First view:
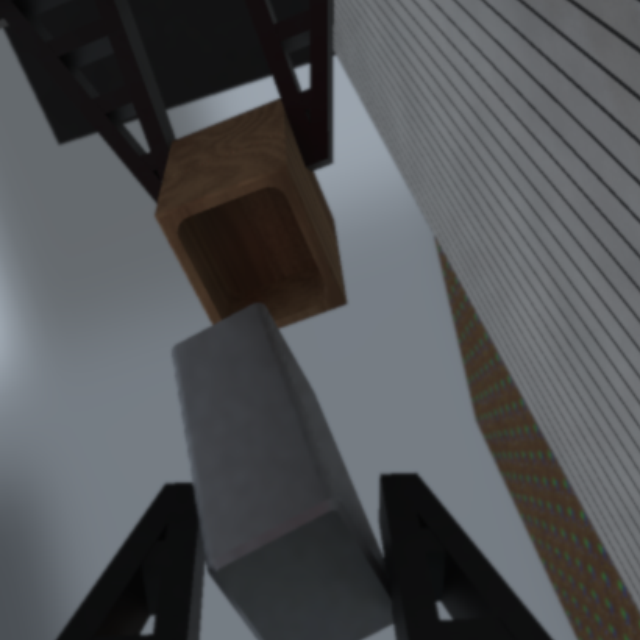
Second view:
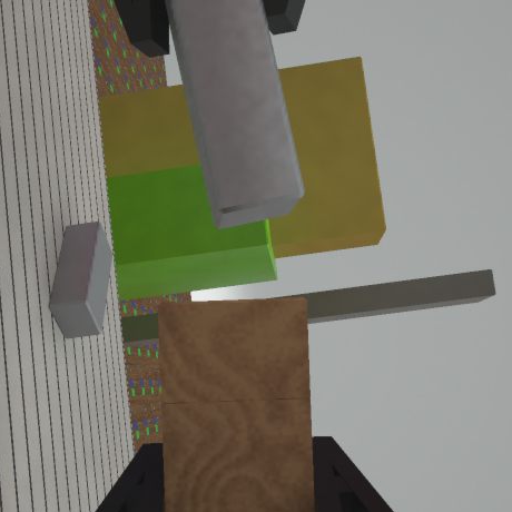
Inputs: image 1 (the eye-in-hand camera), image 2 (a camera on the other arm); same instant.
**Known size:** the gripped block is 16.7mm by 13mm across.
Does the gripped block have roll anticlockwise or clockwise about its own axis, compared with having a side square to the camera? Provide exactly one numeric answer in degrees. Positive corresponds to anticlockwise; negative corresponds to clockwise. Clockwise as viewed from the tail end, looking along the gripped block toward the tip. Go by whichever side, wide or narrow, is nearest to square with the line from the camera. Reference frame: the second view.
7

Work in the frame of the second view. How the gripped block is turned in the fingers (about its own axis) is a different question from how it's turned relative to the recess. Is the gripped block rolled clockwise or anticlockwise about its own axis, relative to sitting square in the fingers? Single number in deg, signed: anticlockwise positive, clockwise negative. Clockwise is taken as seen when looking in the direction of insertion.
24

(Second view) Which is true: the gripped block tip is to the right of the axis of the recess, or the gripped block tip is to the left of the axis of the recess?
right

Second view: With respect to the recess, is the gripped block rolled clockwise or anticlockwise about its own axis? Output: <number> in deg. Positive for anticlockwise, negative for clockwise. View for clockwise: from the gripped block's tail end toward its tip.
3

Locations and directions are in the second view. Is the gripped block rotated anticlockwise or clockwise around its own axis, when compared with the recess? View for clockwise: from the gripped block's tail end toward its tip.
anticlockwise

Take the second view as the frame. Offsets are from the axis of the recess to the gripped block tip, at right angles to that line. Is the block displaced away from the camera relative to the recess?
Yes

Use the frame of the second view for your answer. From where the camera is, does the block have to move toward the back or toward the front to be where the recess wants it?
front

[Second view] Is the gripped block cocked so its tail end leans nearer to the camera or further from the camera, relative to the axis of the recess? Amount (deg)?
nearer, 1°

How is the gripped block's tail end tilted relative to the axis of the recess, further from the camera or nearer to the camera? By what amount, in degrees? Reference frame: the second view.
nearer, 1°

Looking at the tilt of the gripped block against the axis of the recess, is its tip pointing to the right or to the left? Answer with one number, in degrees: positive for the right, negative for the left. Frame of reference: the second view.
10

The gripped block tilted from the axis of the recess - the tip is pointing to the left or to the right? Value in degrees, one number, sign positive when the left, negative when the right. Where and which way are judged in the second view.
-10
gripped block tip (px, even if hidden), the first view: [244, 372]
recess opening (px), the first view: [254, 262]
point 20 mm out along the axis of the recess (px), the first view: [252, 342]
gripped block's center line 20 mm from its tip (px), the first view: [272, 463]
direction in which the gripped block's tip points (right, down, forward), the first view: [-0.21, -0.43, 0.88]
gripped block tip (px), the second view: [257, 214]
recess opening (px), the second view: [232, 302]
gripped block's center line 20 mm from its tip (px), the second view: [229, 87]
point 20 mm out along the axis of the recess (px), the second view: [227, 161]
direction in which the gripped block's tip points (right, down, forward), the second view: [0.22, 0.98, 0.01]
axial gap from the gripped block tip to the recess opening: 13.6 mm
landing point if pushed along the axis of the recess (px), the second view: [260, 302]
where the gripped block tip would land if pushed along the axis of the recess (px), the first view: [246, 317]

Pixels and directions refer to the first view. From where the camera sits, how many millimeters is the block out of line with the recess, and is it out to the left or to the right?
0.9 mm, to the left

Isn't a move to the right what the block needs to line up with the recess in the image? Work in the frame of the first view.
Yes

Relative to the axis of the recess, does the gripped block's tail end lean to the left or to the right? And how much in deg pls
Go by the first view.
right, 9°

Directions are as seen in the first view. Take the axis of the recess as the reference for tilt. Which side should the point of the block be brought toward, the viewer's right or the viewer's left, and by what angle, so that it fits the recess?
The viewer's right, 9°
